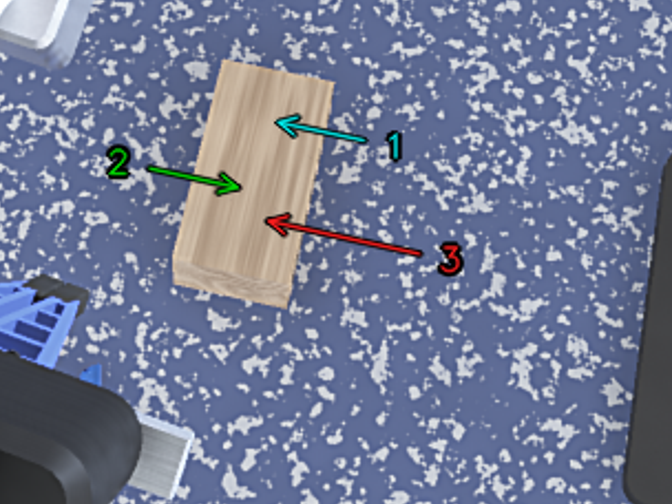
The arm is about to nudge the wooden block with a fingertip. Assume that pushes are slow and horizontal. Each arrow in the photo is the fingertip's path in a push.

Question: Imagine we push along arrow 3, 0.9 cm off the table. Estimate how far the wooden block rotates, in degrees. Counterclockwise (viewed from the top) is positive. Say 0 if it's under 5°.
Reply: -26
